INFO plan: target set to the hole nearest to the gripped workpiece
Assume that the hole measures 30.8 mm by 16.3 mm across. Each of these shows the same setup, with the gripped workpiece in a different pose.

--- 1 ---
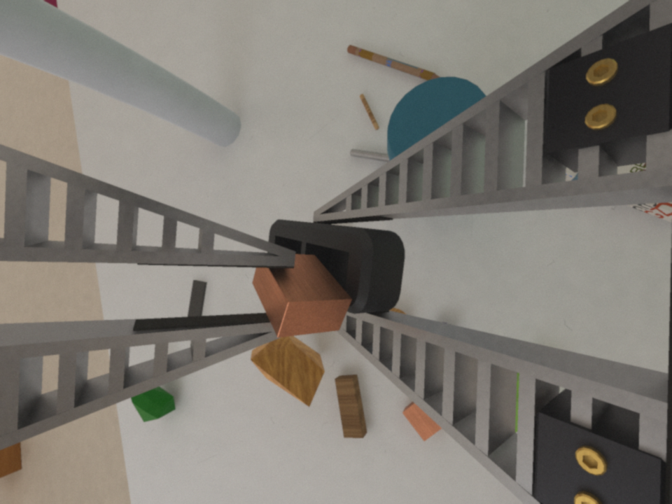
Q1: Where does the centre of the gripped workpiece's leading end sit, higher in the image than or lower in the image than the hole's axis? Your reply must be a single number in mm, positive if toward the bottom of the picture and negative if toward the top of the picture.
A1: 7.6

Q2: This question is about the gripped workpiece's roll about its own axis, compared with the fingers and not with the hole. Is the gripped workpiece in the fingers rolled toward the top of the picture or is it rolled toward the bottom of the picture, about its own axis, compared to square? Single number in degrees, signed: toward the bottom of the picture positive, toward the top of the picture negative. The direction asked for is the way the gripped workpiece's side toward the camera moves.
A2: 22

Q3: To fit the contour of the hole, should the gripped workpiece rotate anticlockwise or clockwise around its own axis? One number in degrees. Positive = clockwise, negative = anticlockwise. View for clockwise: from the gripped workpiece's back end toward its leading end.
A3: -22

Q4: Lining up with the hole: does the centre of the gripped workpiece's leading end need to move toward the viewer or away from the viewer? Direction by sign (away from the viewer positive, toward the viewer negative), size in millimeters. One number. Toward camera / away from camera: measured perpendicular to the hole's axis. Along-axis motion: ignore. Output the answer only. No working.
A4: 6.7

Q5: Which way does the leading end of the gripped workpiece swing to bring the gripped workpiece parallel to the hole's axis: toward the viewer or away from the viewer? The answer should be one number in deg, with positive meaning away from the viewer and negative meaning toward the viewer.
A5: -1

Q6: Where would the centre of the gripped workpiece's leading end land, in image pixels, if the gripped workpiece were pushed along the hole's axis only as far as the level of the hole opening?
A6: (332, 289)

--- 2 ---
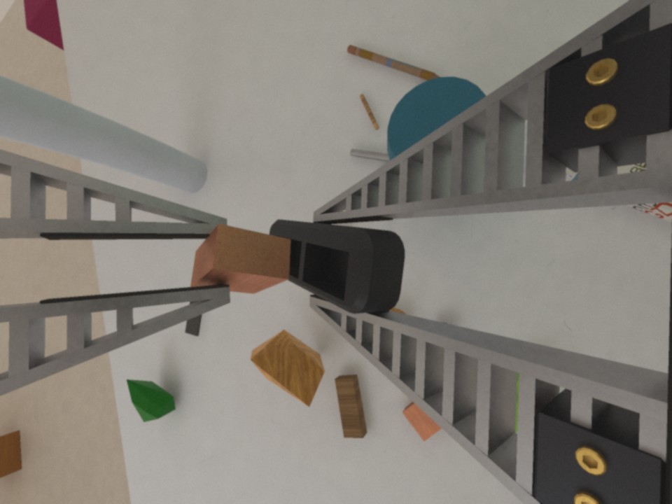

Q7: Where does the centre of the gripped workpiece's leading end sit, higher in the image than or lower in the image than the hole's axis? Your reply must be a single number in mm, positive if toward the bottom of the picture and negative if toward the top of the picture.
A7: 0.4

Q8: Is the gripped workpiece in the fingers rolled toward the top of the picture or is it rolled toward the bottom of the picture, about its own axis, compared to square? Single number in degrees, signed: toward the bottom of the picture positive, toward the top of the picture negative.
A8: -11

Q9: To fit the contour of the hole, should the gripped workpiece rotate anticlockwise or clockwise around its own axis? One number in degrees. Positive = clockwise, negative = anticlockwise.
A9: 23

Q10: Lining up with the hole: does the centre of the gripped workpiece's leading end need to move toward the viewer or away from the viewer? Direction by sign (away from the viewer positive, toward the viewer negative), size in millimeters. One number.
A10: 2.0

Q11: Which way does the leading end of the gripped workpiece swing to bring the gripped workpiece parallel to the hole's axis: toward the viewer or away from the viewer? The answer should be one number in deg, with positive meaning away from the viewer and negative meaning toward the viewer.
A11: -2

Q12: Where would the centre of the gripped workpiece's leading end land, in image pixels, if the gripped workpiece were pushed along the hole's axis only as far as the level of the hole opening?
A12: (325, 269)

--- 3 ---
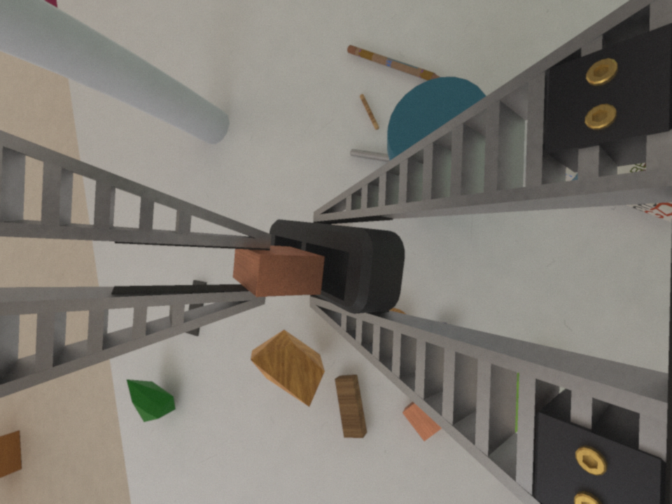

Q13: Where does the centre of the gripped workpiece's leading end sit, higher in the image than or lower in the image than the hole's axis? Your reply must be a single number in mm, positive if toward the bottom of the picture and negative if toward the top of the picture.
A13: 0.0

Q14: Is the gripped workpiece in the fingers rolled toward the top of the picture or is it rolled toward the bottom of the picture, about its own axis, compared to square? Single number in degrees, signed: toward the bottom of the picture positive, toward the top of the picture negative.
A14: 0

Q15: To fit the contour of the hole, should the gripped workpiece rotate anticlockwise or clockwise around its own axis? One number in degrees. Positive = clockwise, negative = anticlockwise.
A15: 0

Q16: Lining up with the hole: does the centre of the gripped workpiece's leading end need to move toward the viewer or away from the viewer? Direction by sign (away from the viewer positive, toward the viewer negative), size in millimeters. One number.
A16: 0.0

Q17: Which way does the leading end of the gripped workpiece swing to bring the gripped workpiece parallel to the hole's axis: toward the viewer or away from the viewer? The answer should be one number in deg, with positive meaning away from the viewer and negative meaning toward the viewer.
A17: 0

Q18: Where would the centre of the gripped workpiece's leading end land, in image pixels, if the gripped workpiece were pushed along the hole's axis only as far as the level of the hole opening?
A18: (322, 268)
